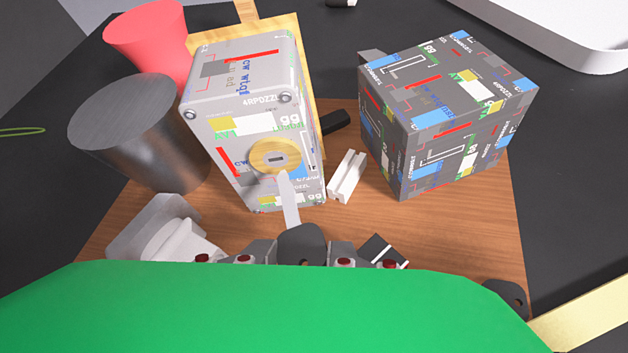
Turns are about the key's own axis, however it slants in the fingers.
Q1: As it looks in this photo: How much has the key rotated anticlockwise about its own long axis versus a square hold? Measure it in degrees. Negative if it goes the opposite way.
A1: 14
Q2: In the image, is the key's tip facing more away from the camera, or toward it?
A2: Away
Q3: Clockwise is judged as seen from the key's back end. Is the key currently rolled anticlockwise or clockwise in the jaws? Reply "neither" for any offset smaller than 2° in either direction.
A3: Anticlockwise
